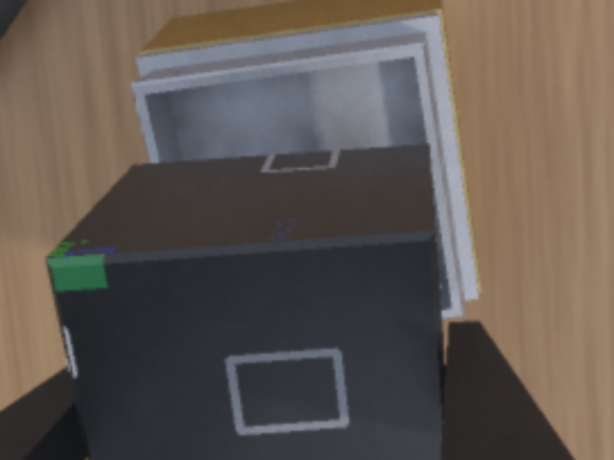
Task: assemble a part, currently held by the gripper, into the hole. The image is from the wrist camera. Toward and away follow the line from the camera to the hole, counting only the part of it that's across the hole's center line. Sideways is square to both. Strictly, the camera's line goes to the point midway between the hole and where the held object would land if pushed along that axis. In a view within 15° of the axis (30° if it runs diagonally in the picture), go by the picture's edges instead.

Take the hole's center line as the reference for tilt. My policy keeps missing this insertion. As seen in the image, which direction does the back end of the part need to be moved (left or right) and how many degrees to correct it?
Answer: Left, 2 degrees

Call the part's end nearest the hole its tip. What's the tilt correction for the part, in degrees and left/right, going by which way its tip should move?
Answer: 2° right

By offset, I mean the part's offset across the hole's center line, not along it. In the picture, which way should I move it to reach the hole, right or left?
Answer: left

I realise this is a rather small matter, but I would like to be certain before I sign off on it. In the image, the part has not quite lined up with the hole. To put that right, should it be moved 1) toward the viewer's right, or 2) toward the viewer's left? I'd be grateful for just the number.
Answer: 2

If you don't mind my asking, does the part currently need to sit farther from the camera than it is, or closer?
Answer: closer

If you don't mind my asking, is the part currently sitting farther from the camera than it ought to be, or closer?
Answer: farther

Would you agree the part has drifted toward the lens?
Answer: No

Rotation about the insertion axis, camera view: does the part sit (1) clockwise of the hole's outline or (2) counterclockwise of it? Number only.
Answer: 1

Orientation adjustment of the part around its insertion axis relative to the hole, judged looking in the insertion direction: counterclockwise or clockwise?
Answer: counterclockwise
